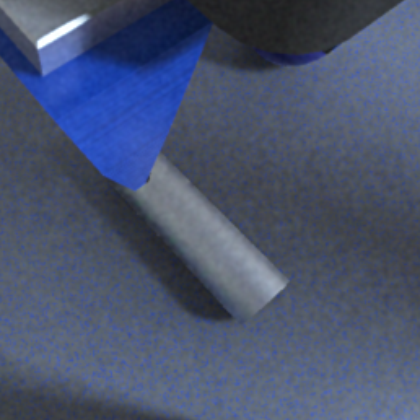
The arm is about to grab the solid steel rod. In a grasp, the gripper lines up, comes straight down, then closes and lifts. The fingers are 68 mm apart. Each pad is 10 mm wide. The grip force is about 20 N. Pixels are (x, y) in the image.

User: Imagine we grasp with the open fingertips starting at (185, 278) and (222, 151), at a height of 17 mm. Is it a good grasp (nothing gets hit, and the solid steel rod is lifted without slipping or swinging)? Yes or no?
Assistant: No
